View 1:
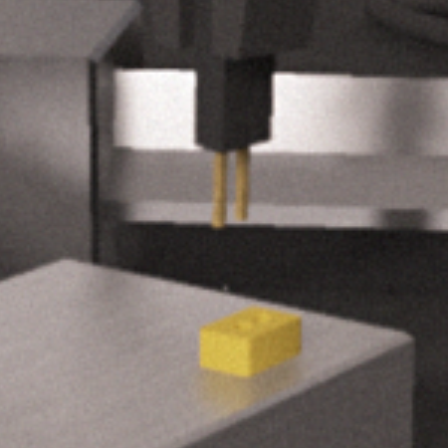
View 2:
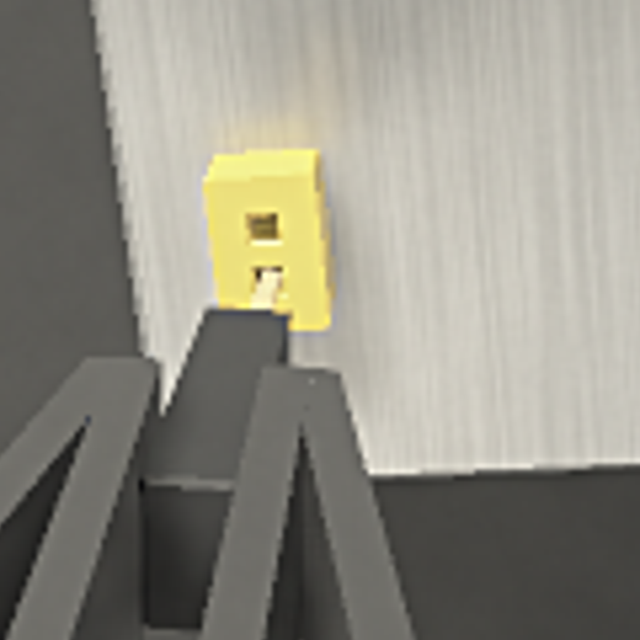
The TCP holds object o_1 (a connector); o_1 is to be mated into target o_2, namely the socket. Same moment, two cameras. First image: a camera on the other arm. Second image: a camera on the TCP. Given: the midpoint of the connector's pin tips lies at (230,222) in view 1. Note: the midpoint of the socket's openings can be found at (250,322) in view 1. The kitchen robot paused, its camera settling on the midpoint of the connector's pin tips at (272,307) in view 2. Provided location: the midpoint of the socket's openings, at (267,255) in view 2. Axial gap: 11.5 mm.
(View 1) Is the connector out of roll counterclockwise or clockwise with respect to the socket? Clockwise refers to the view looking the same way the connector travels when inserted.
clockwise
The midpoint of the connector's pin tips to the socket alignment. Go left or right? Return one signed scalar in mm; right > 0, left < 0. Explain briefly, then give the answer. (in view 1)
Tip at (230,222), socket at (250,322)
Gap along the axis ≈ 11.5 mm
Pushed straight in, it lands at (230,323)
Its miss has a component of 20.2 px left
Scale that way ≈ 9.07 px/mm
Offset = 20.2 / 9.07 = 2.2 mm
So: +2.2
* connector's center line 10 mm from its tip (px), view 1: (233,133)
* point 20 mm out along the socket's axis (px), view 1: (250,146)
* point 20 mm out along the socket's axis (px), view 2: (228,400)
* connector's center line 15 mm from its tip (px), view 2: (231,429)
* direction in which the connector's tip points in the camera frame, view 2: [0.16, -0.37, 0.91]
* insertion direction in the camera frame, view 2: [0.12, -0.37, 0.92]
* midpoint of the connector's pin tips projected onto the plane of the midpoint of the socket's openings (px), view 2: (290,230)
